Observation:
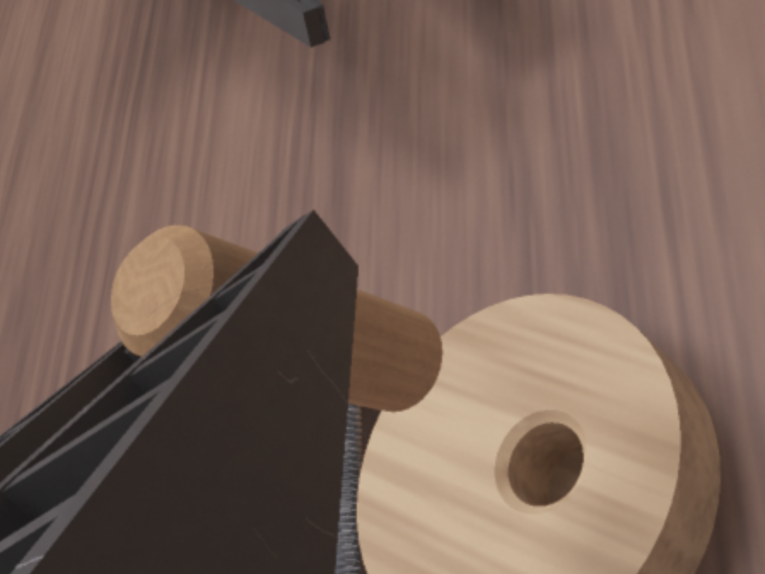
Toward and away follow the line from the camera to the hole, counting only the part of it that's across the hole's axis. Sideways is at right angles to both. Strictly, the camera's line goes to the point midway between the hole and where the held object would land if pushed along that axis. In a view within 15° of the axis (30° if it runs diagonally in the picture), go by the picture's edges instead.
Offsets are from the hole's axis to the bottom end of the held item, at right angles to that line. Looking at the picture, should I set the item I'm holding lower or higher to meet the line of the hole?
lower
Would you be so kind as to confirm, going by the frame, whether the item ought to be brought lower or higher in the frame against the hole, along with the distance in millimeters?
Lower, 2.9 mm
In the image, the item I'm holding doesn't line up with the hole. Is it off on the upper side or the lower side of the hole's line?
upper
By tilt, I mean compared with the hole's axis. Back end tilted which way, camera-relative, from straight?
Toward the camera.
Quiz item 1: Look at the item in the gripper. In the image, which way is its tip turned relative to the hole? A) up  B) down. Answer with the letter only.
A
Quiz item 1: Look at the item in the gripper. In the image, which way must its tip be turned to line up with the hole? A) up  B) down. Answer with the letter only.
B
